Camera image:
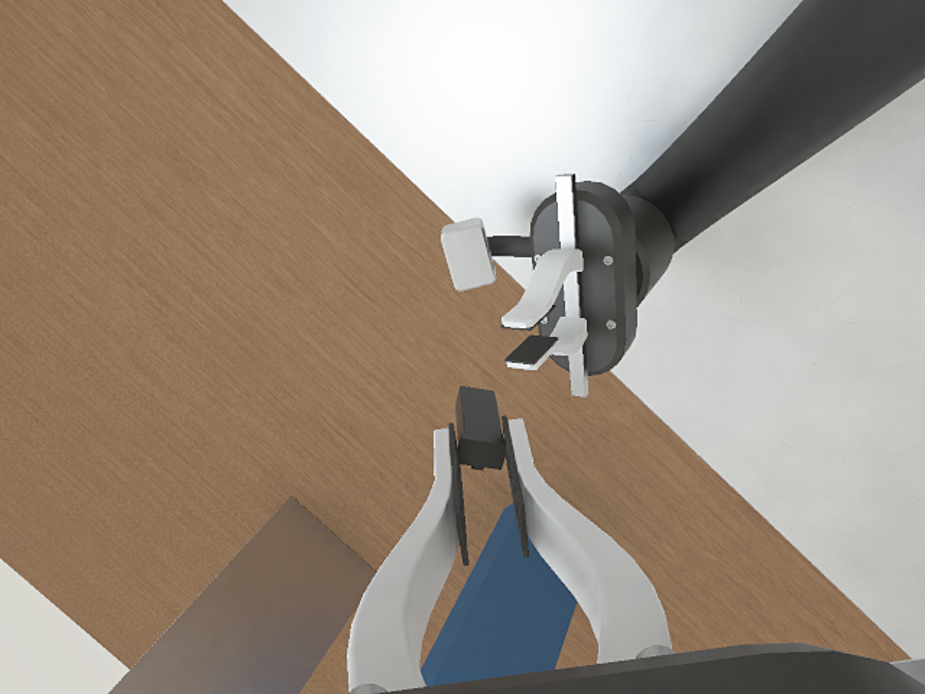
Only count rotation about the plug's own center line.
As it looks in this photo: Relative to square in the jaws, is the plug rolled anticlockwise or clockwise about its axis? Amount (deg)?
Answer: clockwise, 19°

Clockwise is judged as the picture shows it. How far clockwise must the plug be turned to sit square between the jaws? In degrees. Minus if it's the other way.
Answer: -19

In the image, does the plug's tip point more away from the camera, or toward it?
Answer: away

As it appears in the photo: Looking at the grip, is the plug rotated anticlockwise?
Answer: no
